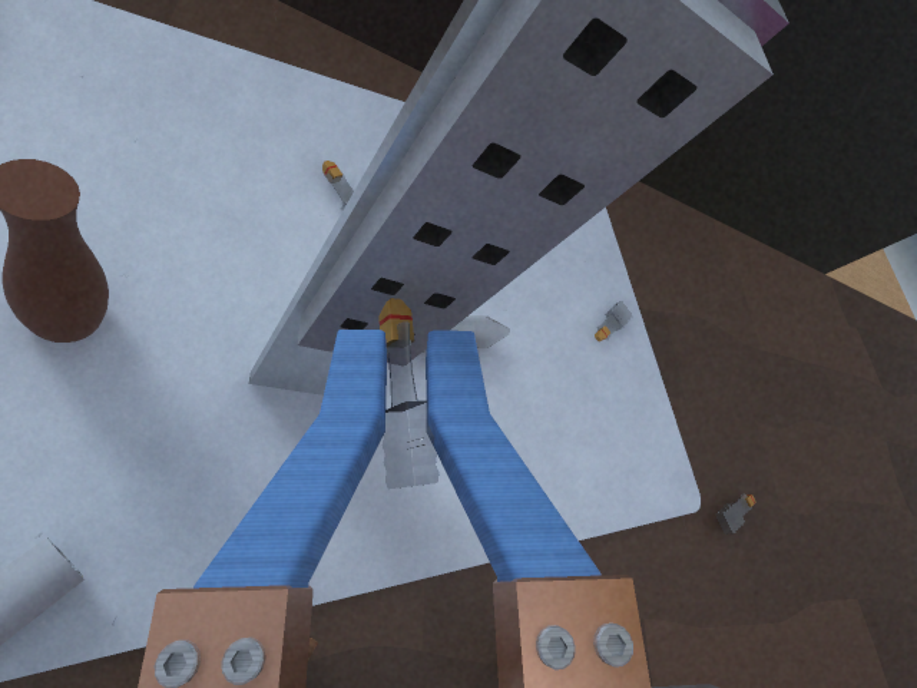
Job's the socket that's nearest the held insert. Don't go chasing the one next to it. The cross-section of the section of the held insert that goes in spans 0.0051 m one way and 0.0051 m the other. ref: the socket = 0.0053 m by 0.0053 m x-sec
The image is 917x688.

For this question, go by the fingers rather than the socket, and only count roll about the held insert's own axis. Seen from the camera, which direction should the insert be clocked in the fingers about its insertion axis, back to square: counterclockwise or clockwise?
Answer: counterclockwise
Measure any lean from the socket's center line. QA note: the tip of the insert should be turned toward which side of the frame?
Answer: Right
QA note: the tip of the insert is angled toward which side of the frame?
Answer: Left
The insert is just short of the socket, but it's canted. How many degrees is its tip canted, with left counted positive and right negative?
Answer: +7°
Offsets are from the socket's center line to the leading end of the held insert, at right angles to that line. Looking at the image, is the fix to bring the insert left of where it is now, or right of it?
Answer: The fix is to bring it left.
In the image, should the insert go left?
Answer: Yes
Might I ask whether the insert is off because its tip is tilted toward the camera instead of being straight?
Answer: Yes
